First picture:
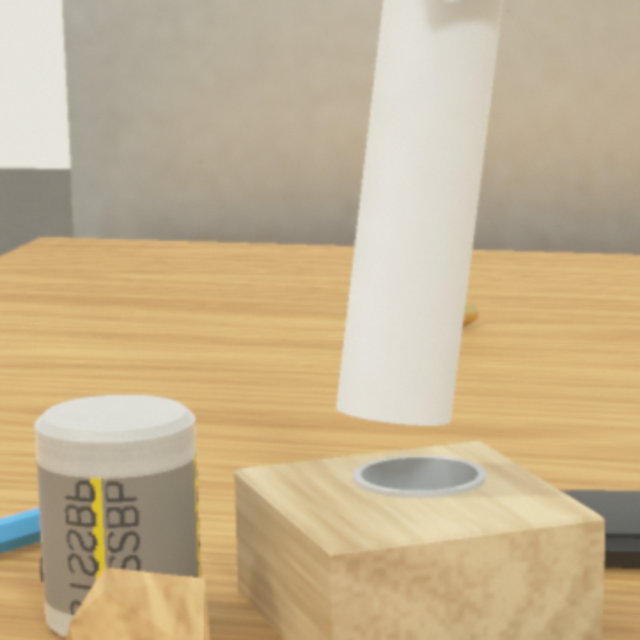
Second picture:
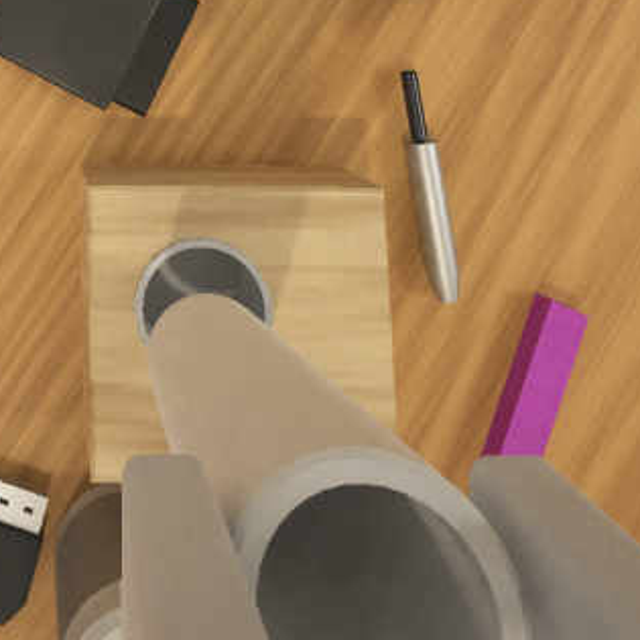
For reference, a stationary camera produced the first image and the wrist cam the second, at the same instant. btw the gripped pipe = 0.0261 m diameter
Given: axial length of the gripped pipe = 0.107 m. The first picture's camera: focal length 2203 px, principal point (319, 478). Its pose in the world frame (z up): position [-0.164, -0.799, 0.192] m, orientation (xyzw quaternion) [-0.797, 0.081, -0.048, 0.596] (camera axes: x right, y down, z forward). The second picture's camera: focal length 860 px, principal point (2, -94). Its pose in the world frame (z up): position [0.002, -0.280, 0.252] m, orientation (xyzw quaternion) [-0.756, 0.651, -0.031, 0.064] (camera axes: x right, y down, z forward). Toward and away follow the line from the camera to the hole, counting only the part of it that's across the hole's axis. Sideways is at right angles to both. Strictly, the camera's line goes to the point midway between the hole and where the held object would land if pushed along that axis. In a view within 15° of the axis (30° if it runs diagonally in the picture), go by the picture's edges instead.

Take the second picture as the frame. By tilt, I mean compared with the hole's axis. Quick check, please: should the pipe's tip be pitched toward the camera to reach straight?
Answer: Yes

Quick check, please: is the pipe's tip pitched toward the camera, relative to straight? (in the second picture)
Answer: No
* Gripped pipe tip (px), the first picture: (393, 414)
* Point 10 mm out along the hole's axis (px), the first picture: (419, 431)
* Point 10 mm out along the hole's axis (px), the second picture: (213, 326)
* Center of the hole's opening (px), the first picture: (419, 473)
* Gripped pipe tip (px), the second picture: (211, 363)
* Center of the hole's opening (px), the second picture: (203, 310)
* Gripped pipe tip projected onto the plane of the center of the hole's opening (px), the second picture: (197, 338)

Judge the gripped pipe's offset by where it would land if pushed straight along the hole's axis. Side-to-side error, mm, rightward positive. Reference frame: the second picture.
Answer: -4.1 mm
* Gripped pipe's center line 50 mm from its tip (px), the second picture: (256, 433)
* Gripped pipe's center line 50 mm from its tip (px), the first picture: (420, 194)

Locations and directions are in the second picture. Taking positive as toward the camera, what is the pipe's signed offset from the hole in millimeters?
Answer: -4.2 mm

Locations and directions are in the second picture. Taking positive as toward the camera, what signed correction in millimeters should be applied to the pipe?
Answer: +4.2 mm
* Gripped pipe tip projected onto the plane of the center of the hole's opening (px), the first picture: (394, 474)
